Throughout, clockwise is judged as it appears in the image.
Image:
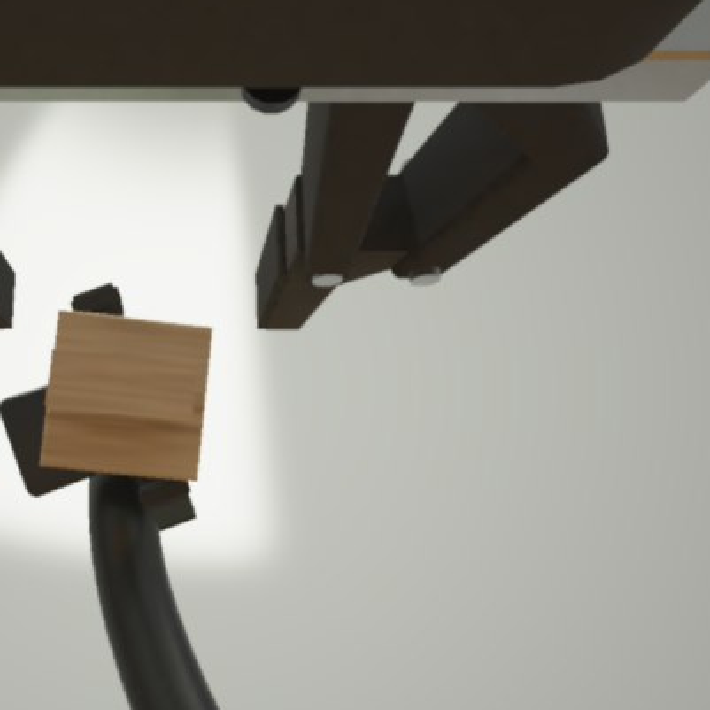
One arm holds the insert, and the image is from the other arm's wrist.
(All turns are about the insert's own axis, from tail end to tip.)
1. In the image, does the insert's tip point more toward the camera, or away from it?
toward

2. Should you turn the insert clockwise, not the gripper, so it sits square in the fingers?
no

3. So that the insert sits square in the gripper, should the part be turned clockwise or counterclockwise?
counterclockwise
